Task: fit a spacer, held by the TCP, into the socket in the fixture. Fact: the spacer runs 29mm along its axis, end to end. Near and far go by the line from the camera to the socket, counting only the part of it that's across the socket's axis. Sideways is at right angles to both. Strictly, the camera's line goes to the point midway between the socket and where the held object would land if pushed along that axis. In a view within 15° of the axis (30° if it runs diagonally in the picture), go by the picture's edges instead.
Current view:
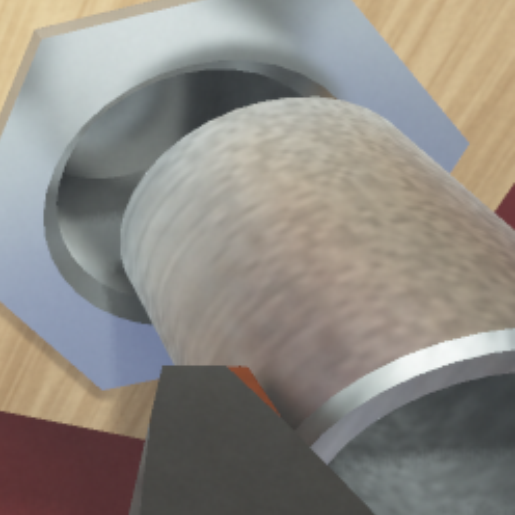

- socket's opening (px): (202, 202)
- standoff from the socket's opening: 5.3 mm
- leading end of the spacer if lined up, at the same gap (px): (226, 233)
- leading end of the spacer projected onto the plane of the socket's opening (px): (241, 191)
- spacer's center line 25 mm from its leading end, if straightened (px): (442, 423)
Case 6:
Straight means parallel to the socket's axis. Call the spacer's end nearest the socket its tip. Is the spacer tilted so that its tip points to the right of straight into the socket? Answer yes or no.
yes
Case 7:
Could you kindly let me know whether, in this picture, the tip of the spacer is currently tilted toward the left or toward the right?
The tip is tilted toward the right.
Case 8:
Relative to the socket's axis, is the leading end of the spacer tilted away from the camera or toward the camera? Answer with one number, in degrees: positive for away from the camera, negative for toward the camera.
-3
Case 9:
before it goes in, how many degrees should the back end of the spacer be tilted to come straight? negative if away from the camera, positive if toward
+3°
